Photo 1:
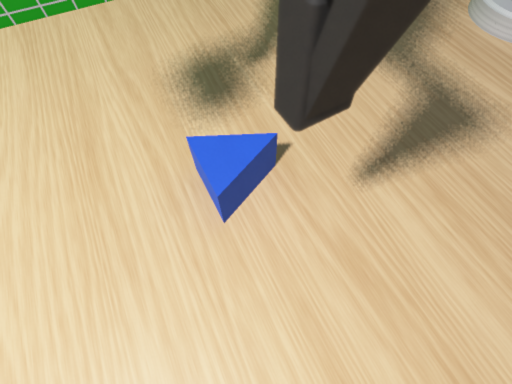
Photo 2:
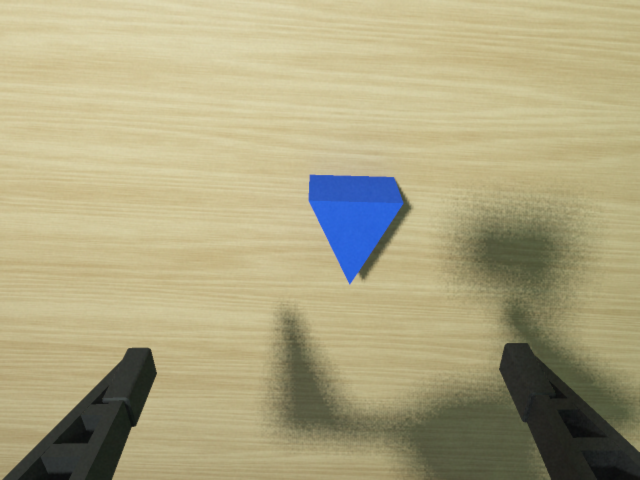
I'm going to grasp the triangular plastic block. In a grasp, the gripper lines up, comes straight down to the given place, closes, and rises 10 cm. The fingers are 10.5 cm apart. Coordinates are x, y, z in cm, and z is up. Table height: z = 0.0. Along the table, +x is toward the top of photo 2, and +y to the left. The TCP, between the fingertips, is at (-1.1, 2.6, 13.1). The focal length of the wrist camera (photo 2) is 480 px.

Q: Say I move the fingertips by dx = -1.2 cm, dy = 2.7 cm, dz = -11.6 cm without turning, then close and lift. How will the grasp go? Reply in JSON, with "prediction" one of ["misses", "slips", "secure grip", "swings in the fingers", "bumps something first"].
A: {"prediction": "bumps something first"}
